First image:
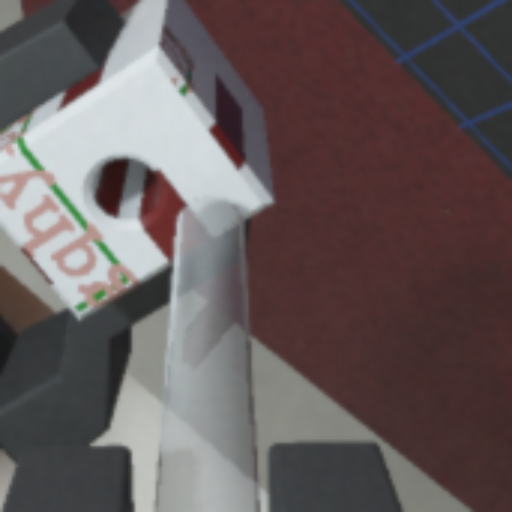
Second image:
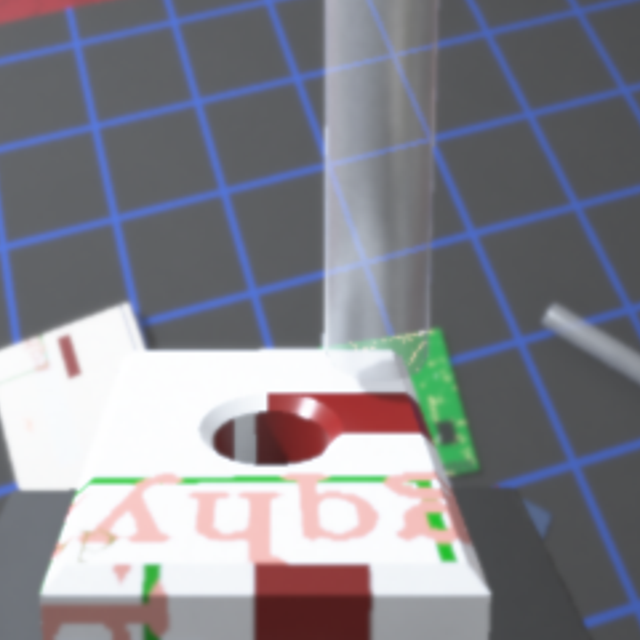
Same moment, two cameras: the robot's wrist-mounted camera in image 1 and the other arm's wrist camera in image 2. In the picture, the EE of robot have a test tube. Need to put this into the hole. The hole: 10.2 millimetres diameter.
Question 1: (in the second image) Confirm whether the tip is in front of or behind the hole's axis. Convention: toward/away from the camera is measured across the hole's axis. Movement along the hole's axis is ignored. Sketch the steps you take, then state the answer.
The second image: tip at (375, 360), hole at (270, 427)
The first image: tip at (210, 223), hole at (125, 192)
Let g be the gap along the axis, d the offset away from the second image's camera, and s the offset to the right in the second image
s ≈ 9.4 mm
In the second image it looks 6.0 mm out along the axis: 0.88 g + 0.48 d - 0.03 s = 6.0
In the first image it looks 2.0 mm out along the axis: 0.45 g - 0.6 d + 0.67 s = 2.0
Solving: g = 2.3 mm, d = 8.9 mm
Answer: behind
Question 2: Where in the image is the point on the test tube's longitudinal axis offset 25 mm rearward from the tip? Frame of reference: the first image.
(209, 322)
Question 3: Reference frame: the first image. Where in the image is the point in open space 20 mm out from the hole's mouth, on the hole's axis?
(111, 263)
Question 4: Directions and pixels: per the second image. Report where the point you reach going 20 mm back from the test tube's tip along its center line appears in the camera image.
(379, 153)
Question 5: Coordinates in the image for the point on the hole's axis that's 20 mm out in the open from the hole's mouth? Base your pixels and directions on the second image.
(269, 202)
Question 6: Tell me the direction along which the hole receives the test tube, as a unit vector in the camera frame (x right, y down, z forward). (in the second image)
[0.01, 0.98, 0.18]
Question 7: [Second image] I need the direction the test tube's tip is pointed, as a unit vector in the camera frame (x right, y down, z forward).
[0.01, 0.98, 0.18]
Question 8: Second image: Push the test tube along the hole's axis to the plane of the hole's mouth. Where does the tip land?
(375, 383)
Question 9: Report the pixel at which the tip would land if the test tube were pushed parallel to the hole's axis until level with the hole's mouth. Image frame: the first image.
(210, 215)
